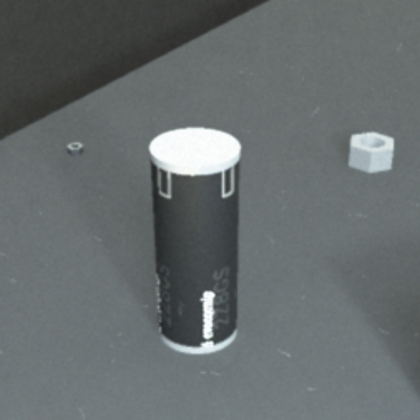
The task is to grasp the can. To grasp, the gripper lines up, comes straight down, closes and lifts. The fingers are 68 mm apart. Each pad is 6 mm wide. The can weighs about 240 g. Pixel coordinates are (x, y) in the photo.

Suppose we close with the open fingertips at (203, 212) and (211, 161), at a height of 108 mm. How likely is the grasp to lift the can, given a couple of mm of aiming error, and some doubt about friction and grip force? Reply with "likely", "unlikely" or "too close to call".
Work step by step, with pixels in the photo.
Way in: clear.
The fingers overlap it by 26 mm from their tips.
Width at the pads: 51 mm
Once gripped, the pads press on it about 15° from head-on.
Weight: about 240 g
Center of mass: (196, 245), 8 mm horizontally from the middle of where it's gripped
The pads can hold that.
Answer: likely
